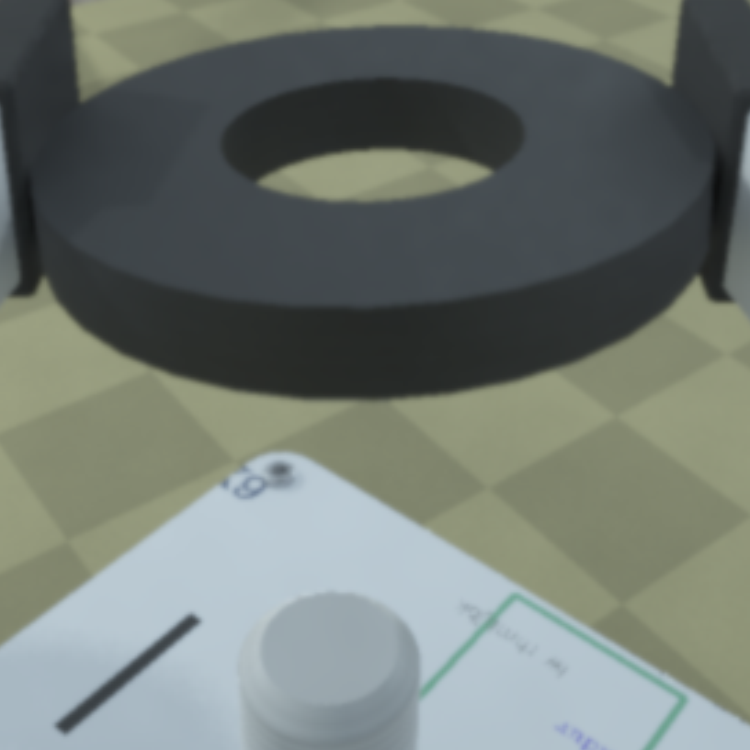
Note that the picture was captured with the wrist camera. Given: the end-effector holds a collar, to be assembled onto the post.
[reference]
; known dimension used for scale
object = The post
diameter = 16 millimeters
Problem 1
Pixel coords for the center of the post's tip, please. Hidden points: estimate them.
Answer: (329, 645)
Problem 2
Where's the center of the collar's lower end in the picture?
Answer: (376, 211)
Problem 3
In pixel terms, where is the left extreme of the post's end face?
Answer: (260, 646)
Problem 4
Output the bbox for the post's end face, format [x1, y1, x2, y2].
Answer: [260, 591, 398, 705]
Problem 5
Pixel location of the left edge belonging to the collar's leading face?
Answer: (50, 225)
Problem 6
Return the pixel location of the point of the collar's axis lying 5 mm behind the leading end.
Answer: (374, 156)
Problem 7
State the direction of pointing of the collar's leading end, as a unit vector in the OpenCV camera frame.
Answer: [0.03, 0.93, 0.36]
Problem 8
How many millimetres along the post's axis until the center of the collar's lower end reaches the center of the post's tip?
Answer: 36.5 mm
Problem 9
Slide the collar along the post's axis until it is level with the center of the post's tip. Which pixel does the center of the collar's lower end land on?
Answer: (372, 543)
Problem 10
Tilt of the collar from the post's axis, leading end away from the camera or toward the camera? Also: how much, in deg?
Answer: 4° toward
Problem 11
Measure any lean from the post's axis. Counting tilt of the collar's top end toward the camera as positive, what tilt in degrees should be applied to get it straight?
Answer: 4°
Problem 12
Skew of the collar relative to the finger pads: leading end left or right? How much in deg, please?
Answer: 3° right
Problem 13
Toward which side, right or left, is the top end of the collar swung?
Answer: left
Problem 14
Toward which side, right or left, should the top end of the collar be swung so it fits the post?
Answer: right
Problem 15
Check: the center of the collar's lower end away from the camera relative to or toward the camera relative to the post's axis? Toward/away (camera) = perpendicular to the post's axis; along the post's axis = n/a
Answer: Away
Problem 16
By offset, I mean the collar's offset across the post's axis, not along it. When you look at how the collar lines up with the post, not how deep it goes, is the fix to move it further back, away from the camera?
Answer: No
